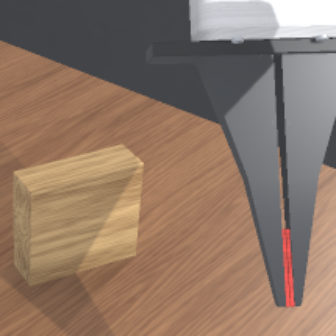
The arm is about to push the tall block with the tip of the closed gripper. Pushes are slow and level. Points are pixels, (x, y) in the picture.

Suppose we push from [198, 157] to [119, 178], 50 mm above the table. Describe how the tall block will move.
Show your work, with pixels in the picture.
In the picture, it goes mostly left.
The center of mass is at [76, 214]. Projected to the push's height, it's at [77, 187].
The push's line passes through the center of mass.
Pushing left, through the center of mass, slides it with almost no turn.
Answer: It slides along with almost no turn.
